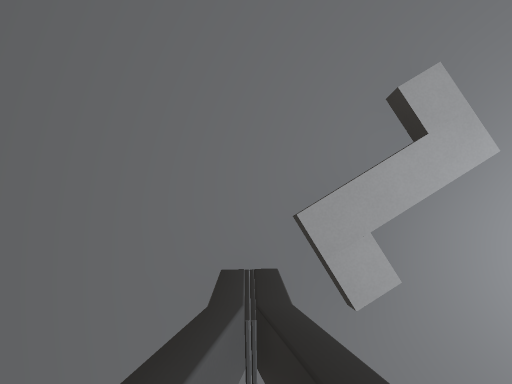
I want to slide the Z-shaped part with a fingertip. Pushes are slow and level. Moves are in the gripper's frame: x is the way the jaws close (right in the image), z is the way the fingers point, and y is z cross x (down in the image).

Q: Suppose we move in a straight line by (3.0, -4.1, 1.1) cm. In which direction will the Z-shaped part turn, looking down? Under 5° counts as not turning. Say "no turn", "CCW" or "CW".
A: CW

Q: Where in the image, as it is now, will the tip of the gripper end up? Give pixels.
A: (333, 170)

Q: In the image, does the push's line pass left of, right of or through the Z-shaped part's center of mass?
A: Left of it
